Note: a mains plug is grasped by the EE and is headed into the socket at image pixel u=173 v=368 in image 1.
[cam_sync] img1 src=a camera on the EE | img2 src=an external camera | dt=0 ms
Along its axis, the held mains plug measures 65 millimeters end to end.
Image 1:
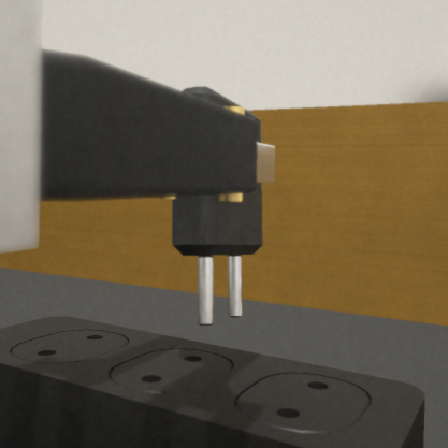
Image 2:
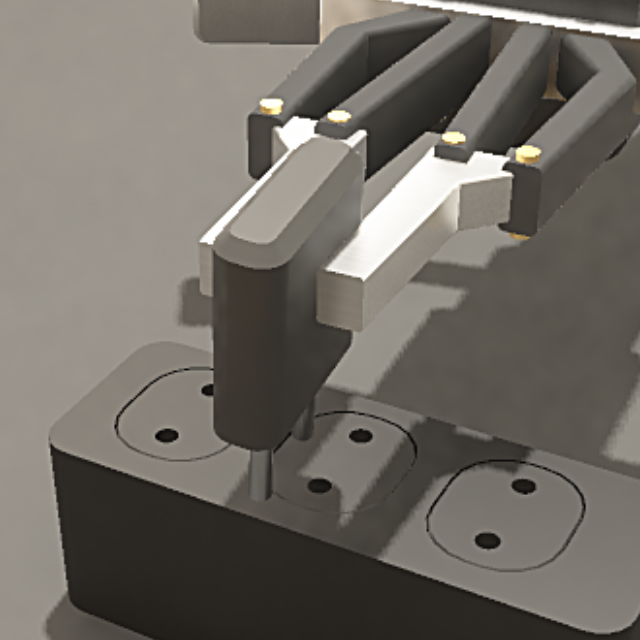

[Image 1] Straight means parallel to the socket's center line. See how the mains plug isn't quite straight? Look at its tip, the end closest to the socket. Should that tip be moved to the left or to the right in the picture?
Left

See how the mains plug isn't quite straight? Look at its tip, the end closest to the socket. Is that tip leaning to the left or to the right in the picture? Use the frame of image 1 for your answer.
Right

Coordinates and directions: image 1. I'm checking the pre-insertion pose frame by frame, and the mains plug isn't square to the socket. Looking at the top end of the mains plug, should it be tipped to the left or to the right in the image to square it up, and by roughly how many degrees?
To the right, about 1.9°

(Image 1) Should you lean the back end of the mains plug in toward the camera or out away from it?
toward

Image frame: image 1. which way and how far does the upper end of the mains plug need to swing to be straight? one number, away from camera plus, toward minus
-6.3°

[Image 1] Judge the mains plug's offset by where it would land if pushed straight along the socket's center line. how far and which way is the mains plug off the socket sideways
12.8 mm right

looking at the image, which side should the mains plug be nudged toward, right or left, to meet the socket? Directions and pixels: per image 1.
left

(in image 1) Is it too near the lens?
No

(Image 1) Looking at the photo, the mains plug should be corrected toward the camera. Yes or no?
Yes

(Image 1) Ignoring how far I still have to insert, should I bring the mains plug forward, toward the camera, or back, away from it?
I should bring it forward.
